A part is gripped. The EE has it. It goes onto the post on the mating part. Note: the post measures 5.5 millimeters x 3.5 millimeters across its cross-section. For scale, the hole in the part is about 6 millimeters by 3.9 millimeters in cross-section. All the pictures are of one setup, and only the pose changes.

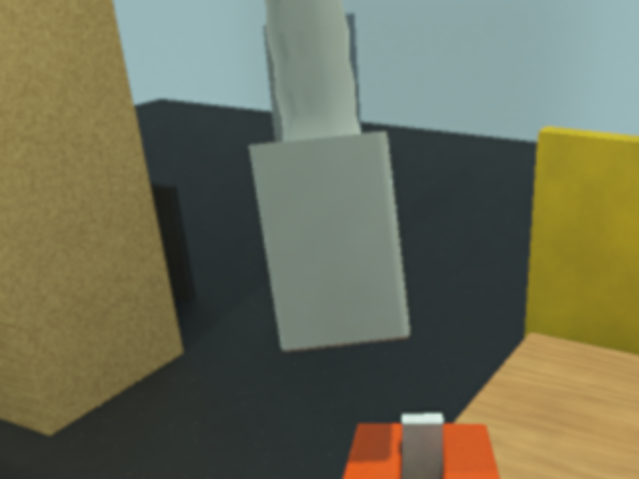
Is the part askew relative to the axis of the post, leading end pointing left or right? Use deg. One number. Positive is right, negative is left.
6

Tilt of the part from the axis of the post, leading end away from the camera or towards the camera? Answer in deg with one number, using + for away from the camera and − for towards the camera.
-4

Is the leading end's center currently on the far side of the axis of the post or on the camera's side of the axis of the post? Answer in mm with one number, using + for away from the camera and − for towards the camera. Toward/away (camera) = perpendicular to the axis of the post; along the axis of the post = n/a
1.9
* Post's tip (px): (422, 418)

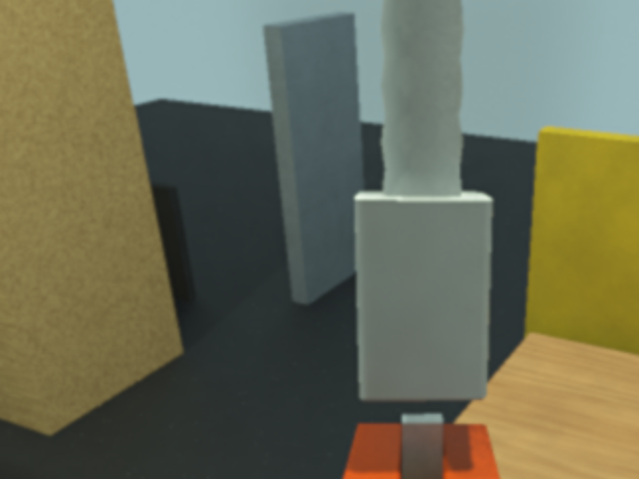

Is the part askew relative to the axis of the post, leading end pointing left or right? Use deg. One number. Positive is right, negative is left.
0

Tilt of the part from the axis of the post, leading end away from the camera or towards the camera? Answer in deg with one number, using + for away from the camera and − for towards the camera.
0

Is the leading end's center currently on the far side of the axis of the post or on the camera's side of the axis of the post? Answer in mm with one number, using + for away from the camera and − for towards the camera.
0.0
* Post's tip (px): (422, 418)

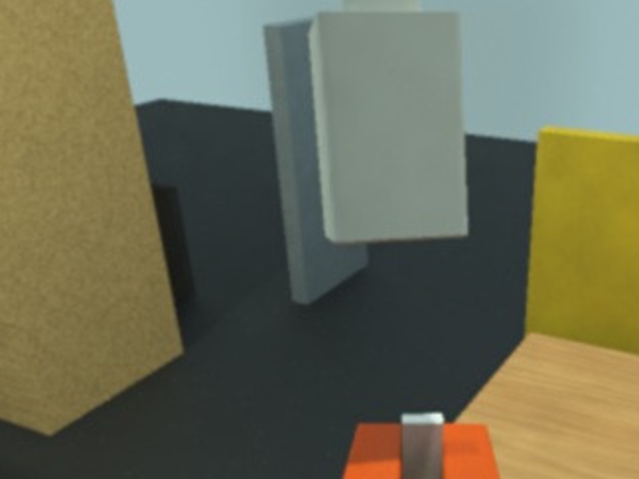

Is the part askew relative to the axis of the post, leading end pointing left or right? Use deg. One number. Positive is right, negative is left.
3

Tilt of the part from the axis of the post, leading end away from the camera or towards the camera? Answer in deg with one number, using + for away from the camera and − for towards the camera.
-3
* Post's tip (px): (422, 418)

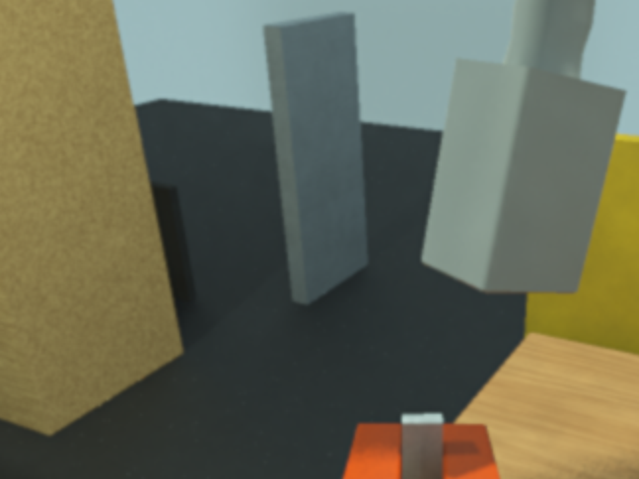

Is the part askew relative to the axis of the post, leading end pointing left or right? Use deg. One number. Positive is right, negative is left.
-10

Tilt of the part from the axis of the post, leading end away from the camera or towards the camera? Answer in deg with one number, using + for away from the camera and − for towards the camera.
3

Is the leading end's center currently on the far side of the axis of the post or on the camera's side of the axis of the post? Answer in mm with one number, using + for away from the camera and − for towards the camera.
0.6
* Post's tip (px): (422, 418)

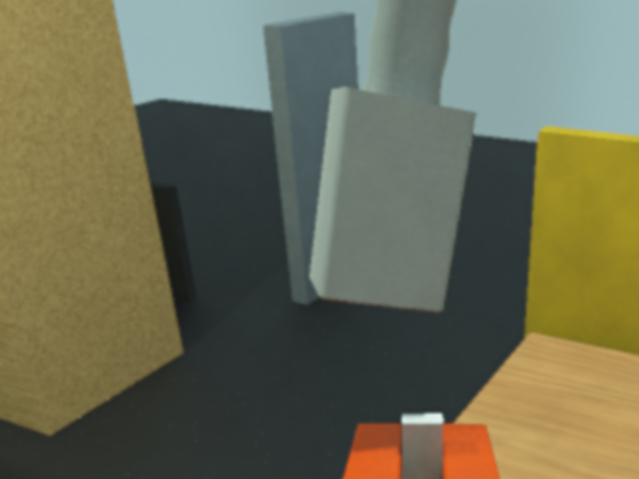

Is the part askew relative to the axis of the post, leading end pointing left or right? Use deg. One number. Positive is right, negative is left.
-9

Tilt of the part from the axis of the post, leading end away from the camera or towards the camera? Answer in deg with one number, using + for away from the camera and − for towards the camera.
0

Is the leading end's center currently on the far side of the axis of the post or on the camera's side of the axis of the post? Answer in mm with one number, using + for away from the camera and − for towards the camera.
3.9
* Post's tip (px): (422, 418)

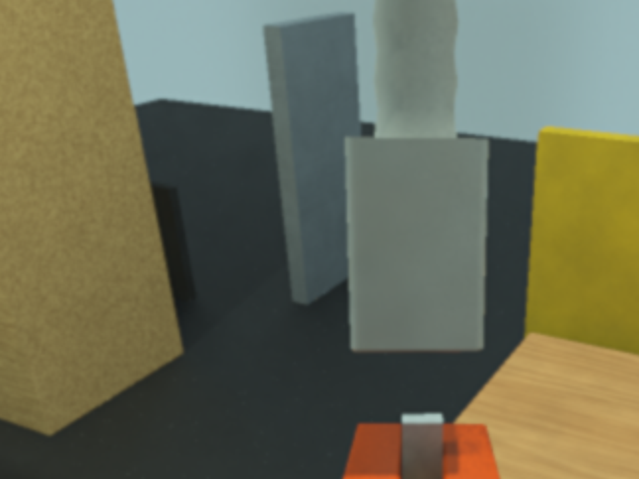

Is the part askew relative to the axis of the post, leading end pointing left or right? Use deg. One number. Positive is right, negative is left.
0

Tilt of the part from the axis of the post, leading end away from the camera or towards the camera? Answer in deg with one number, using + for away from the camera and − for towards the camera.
0

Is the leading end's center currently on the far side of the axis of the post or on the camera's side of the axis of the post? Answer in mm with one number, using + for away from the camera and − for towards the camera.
-1.5
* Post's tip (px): (422, 418)
